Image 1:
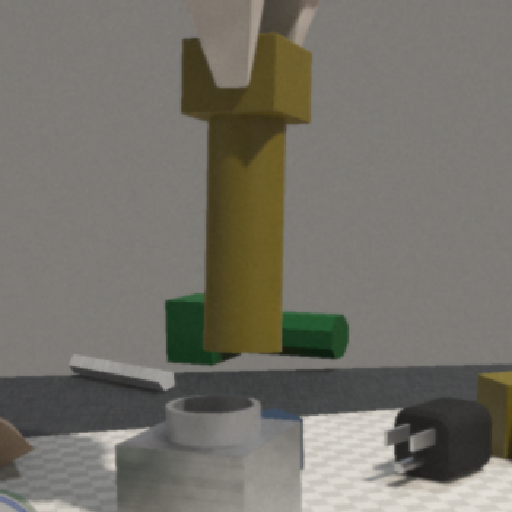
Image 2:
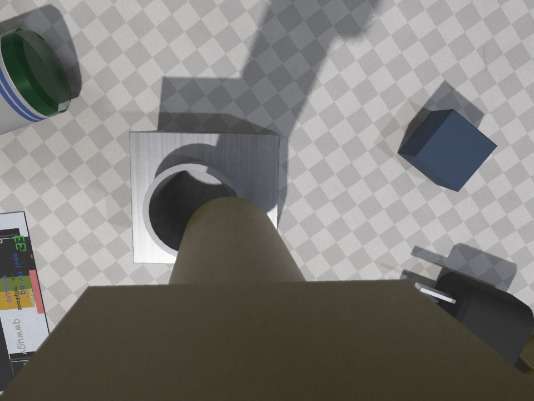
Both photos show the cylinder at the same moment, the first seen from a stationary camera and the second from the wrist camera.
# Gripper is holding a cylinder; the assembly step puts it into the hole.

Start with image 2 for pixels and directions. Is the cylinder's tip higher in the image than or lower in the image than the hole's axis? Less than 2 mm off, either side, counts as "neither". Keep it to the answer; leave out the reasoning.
lower
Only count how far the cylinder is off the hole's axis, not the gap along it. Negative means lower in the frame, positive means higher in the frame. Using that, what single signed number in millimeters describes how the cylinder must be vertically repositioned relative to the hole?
+6 mm
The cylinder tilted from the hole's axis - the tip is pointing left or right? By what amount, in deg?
6 degrees left
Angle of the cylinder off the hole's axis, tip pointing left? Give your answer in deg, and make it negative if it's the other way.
6
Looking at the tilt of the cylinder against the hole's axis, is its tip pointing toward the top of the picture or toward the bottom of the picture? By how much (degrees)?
0 degrees
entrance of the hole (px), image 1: (212, 404)
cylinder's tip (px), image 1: (242, 350)
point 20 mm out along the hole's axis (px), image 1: (211, 347)
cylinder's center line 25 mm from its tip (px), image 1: (243, 279)
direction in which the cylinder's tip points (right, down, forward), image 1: [-0.02, 1.00, 0.07]
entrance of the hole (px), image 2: (191, 212)
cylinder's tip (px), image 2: (230, 242)
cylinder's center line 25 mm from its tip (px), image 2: (233, 269)
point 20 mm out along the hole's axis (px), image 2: (179, 226)
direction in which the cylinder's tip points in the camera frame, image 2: [-0.11, -0.16, 0.98]
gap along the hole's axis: 17 mm
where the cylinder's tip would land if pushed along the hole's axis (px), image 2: (234, 228)
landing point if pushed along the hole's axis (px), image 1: (243, 397)
